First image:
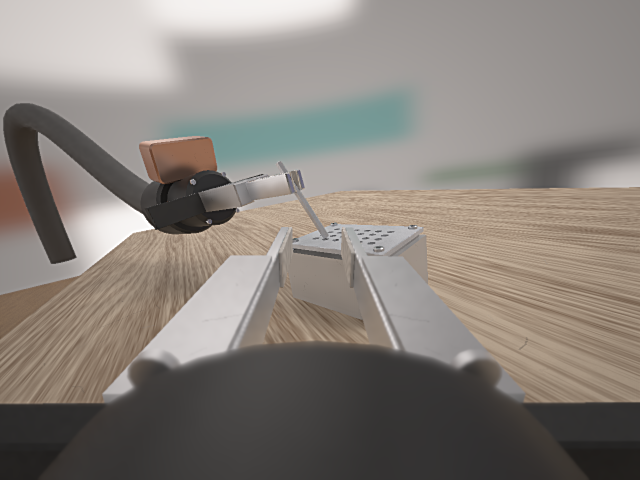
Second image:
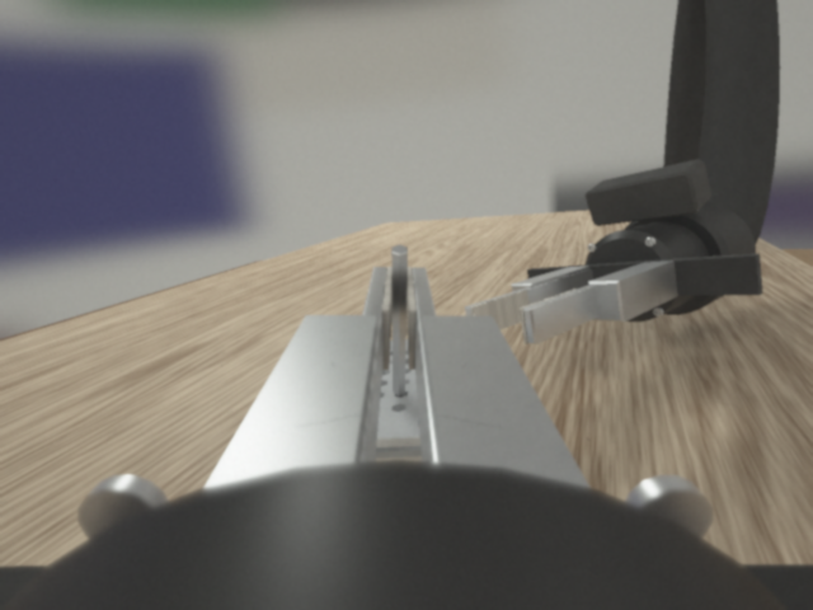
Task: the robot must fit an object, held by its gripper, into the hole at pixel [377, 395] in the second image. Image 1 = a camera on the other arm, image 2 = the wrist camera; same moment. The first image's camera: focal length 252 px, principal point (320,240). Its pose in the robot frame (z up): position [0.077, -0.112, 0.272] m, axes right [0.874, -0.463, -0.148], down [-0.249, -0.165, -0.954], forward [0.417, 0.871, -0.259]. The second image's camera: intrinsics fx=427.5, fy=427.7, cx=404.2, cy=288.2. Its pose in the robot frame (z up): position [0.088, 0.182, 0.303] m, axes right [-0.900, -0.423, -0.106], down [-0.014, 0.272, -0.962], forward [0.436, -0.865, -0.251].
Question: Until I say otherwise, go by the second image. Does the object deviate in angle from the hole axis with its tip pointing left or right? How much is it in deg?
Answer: 4 degrees left

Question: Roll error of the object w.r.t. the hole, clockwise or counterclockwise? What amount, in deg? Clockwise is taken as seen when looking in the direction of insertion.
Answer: Can't tell exactly from this view: probably between 11 degrees clockwise and 28 degrees counterclockwise. A closer look or another angle would help.

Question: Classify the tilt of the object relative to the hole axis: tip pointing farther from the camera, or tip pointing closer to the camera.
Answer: farther

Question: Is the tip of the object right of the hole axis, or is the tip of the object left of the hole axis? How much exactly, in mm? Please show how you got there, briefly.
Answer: Tip at (398,390), hole at (377,395)
Gap along the axis ≈ 1.2 mm
Pushed straight in, it lands at (399,393)
Its miss has a component of 21.5 px right
Scale that way ≈ 2.61 px/mm
Offset = 21.5 / 2.61 = 8.2 mm
Final answer: 8.2 mm right

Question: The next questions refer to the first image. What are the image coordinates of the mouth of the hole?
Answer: (332,235)

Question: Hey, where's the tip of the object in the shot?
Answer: (326,237)

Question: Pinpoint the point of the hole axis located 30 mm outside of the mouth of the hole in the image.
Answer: (327,197)

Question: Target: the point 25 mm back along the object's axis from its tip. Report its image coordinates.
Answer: (308,209)

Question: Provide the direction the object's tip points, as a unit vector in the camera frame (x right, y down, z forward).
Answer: [0.54, 0.84, 0.04]

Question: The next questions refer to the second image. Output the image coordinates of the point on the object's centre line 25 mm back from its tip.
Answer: (399,346)

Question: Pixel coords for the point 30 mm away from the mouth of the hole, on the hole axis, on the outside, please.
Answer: (367,321)

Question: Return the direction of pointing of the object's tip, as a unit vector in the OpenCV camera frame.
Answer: [-0.01, 0.76, 0.65]

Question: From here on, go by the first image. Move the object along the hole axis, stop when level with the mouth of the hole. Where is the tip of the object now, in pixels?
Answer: (326,239)

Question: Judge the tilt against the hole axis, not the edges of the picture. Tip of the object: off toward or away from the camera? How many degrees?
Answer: Toward, 11°
